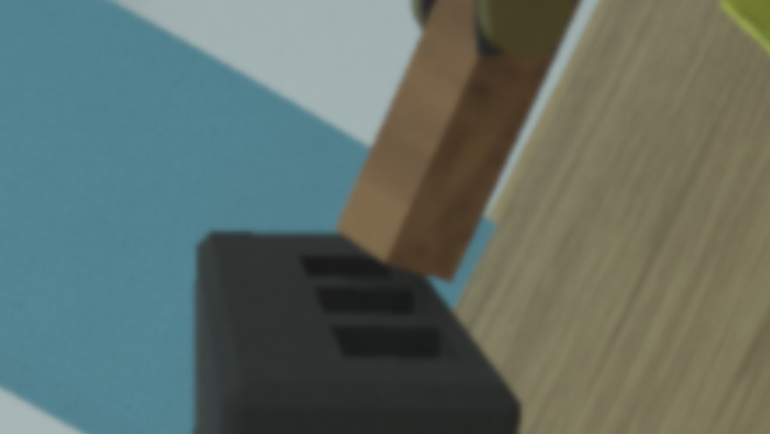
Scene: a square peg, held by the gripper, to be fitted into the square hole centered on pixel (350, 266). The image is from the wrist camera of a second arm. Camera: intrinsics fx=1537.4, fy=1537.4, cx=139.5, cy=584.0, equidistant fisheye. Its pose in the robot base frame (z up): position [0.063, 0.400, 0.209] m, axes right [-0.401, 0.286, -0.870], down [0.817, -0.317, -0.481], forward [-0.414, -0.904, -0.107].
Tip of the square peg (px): (393, 255)
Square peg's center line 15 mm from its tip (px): (447, 136)
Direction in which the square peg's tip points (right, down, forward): [-0.37, 0.84, 0.40]
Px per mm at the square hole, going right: 8.3
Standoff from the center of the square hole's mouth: 4 mm
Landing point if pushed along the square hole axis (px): (391, 288)
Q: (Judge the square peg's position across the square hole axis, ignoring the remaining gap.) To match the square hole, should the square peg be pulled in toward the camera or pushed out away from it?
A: Pushed out
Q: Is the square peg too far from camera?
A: No
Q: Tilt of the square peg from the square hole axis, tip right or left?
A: Left
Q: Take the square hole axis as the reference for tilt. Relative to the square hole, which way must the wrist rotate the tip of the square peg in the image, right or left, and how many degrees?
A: Right, 21 degrees
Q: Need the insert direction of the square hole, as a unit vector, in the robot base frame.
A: [0.57, -0.67, -0.48]
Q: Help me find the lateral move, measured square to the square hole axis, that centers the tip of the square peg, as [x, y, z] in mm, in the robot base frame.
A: [-6.7, -8.6, 4.0]
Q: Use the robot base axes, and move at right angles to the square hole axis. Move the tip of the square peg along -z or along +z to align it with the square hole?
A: +z
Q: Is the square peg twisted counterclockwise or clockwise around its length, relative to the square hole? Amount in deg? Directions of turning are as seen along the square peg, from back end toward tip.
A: 27° counterclockwise
